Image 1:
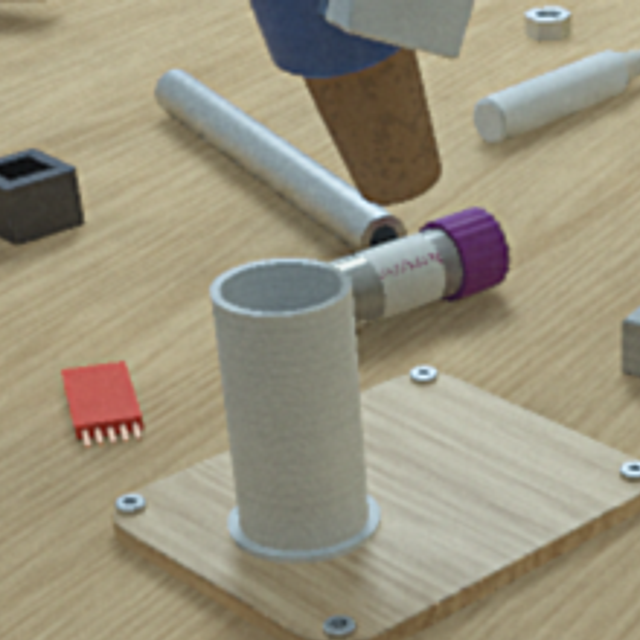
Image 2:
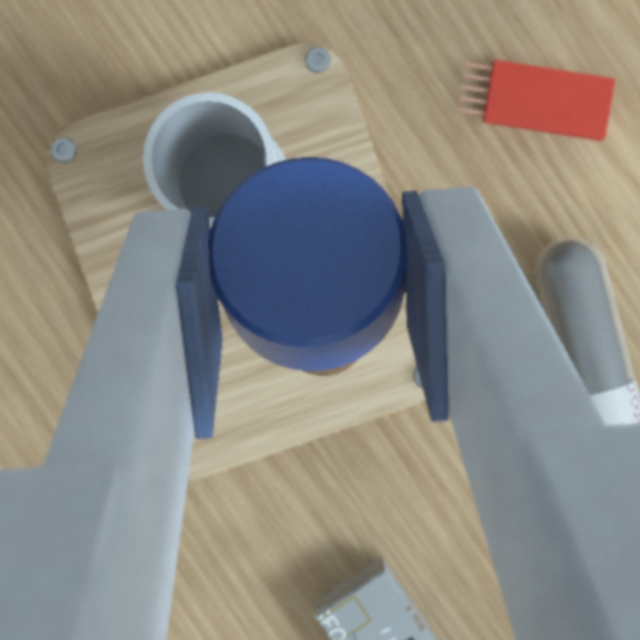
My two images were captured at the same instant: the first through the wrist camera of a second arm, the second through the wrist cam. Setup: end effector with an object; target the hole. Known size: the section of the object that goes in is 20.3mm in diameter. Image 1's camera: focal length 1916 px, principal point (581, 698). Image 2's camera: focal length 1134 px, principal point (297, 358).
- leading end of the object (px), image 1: (400, 180)
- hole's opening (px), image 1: (281, 286)
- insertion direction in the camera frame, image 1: [0.00, 0.81, 0.58]
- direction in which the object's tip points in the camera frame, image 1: [0.24, 0.66, 0.71]
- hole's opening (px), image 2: (208, 159)
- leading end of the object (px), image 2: (323, 332)
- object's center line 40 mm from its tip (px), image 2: (308, 260)
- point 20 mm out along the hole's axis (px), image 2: (197, 145)
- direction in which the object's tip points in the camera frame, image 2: [0.08, 0.24, 0.97]
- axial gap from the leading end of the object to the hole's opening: 6.3 mm
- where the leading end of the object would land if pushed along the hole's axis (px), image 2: (323, 330)
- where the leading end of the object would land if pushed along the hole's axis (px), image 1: (402, 213)
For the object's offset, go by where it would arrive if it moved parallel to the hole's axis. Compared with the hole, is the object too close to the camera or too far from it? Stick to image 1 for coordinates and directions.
Too far
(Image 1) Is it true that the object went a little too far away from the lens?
Yes
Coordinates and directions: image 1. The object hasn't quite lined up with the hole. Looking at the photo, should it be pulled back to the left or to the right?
It should be pulled back to the left.
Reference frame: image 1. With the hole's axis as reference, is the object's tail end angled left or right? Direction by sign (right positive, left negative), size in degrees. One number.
-14.8
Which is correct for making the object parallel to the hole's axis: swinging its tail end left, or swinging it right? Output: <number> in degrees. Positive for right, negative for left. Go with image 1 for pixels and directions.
14.8
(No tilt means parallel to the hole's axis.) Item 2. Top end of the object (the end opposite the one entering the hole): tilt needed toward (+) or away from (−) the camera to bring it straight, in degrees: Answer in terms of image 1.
-9.5°
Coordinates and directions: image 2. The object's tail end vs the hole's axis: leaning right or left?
left
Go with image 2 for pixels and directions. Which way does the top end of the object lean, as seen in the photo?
Left
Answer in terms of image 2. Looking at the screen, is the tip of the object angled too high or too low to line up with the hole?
Too low
